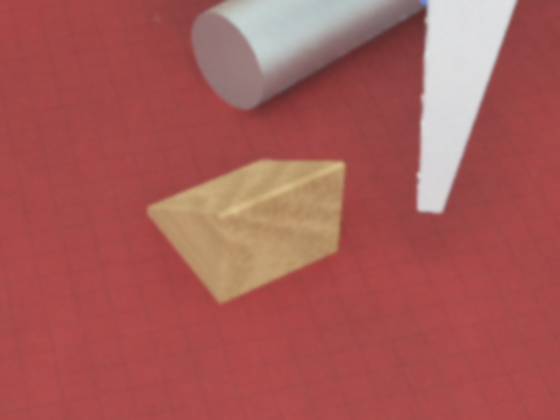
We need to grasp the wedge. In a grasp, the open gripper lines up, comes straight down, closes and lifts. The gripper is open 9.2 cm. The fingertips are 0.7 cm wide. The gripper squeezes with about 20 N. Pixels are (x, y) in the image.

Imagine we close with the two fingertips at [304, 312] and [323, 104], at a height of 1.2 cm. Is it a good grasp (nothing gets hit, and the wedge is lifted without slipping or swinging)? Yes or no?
No
